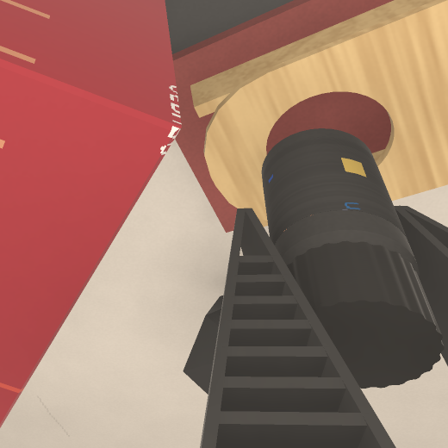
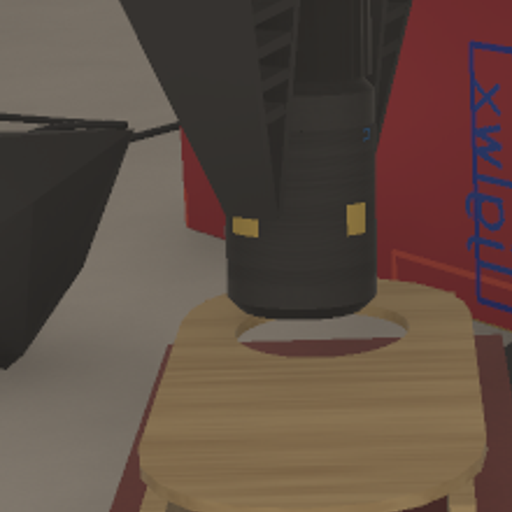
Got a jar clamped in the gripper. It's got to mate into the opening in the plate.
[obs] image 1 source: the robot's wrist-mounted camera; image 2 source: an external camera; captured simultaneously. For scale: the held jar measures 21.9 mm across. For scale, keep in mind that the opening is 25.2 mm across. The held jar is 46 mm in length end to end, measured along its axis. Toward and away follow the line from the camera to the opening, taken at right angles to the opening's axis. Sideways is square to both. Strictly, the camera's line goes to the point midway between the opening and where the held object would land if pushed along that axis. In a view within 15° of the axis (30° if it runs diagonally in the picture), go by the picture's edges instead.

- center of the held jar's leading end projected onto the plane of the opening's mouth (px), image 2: x=302, y=320
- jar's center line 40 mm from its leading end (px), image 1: x=354, y=314
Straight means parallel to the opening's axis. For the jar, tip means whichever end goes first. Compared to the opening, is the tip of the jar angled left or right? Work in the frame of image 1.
Right.
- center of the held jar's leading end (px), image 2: x=302, y=307
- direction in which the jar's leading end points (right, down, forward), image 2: [0.01, 1.00, 0.08]
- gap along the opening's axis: 2.1 mm
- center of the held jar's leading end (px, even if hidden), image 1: x=314, y=165
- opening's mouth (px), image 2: x=322, y=329
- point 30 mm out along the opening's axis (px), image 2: x=312, y=125
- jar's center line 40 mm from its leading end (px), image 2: x=298, y=34
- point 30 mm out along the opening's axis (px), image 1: x=378, y=240
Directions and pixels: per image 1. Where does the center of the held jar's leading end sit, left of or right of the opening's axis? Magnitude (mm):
left, 4.3 mm
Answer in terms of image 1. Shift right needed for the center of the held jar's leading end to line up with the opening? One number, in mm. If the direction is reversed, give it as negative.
4.3
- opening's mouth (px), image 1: x=328, y=143
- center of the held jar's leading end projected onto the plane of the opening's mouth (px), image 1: x=312, y=160
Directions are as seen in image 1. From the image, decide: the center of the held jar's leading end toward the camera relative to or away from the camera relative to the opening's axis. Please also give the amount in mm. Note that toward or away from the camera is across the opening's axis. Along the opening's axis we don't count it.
away, 2.8 mm
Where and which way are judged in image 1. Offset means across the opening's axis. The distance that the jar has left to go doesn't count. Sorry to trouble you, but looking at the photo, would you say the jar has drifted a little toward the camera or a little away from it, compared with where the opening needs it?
away
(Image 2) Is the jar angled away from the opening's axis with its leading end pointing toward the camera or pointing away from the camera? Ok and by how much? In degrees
toward, 5°
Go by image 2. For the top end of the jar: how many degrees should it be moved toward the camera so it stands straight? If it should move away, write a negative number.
+5°
